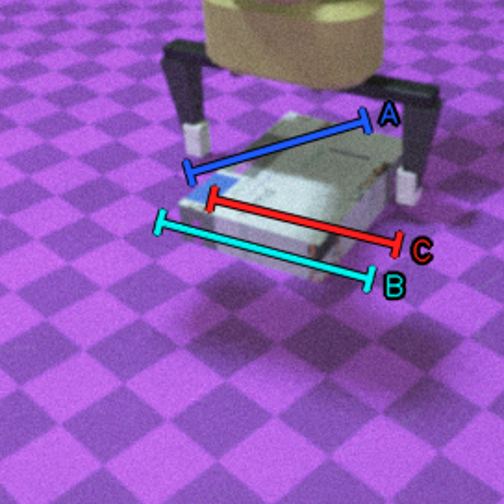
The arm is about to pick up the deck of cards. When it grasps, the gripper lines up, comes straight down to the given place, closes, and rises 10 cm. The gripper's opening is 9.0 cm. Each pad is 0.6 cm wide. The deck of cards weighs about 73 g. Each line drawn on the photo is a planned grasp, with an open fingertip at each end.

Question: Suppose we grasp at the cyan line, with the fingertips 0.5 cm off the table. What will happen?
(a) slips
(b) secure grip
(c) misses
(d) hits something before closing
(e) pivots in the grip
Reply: b
